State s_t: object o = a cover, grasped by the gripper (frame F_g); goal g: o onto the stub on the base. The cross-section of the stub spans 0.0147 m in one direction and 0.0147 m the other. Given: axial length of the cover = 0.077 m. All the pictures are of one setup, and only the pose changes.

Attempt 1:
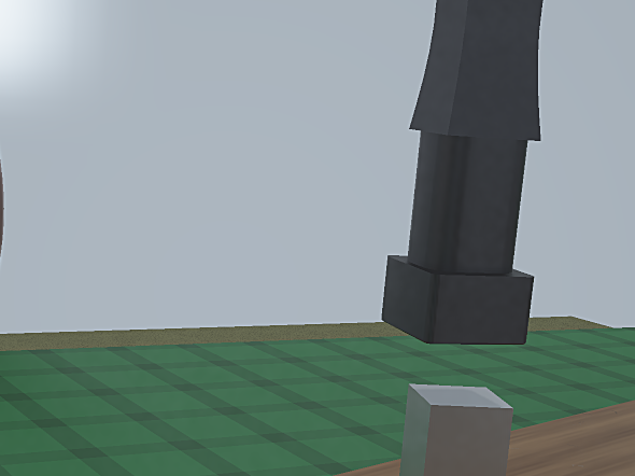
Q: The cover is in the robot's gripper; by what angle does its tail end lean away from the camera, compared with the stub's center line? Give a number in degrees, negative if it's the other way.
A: -1

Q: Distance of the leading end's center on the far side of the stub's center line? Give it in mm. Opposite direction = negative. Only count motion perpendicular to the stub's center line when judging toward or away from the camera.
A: 6.1

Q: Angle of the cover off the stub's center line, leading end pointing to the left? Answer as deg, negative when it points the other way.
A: 0

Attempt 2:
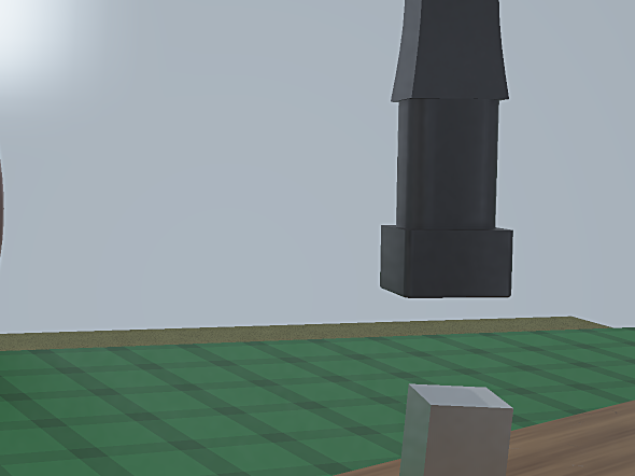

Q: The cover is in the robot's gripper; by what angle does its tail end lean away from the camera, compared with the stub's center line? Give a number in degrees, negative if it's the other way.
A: 3

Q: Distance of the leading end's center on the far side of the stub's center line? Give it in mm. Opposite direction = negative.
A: 14.7

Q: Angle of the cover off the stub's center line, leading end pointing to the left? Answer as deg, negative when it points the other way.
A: -4
